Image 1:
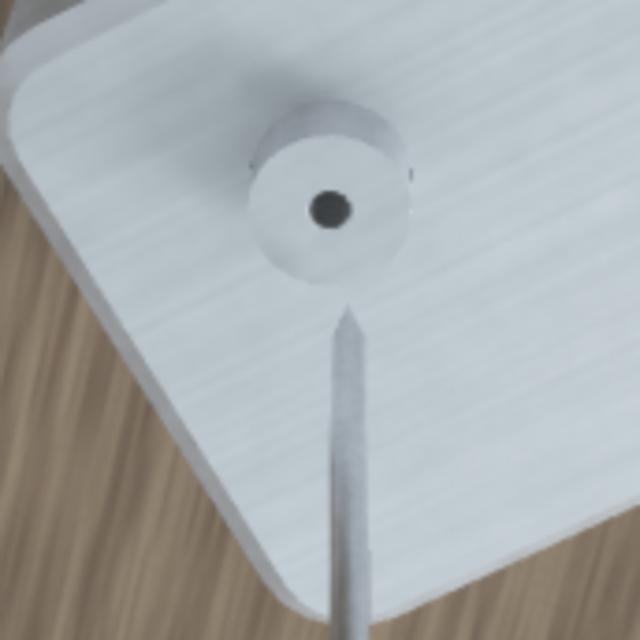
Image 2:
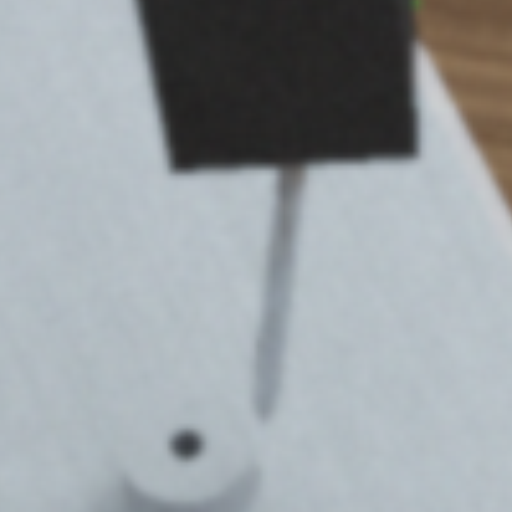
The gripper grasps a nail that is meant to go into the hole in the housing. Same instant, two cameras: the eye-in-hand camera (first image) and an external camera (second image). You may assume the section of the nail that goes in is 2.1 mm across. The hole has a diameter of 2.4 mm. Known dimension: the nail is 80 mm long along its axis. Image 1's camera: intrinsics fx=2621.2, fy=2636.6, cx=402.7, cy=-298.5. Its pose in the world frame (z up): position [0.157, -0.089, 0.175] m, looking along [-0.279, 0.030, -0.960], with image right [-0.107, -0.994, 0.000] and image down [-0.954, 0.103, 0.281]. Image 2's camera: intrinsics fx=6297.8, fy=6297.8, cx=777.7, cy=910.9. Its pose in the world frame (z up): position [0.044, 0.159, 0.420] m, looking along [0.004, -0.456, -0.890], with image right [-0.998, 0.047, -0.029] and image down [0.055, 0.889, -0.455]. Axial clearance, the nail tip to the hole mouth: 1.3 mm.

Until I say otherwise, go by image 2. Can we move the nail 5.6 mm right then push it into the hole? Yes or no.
No. That move goes the wrong way. Tilt the nail's tail end 9° left, pivoting on its tip. Move the nail 5.6 mm left. Then slide it straight in.
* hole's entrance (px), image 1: (329, 211)
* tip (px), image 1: (348, 307)
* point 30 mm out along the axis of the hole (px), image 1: (312, 507)
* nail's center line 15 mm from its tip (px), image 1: (349, 487)
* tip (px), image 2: (262, 424)
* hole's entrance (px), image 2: (185, 444)
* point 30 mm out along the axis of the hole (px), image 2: (135, 211)
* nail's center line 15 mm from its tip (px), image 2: (275, 309)
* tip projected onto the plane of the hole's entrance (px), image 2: (264, 433)
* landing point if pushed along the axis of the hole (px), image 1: (349, 296)
